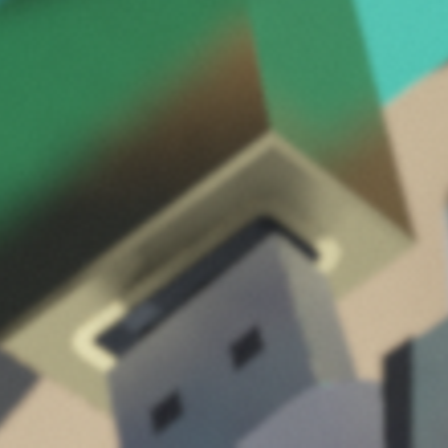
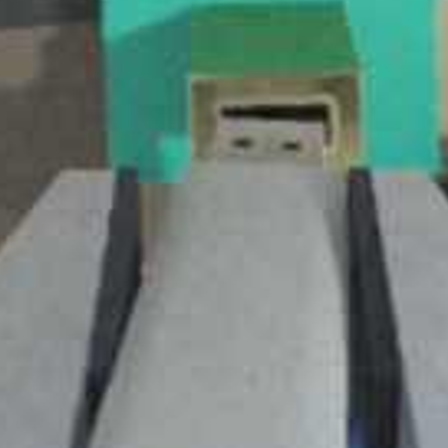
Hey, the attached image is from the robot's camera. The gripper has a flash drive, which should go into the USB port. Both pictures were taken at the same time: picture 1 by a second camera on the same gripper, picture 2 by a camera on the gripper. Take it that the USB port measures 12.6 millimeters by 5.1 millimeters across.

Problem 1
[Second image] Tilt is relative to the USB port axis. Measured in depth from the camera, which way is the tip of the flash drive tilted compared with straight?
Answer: Toward the camera

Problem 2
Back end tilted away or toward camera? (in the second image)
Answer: away

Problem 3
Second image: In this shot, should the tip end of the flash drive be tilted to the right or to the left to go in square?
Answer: It should be tilted to the left.
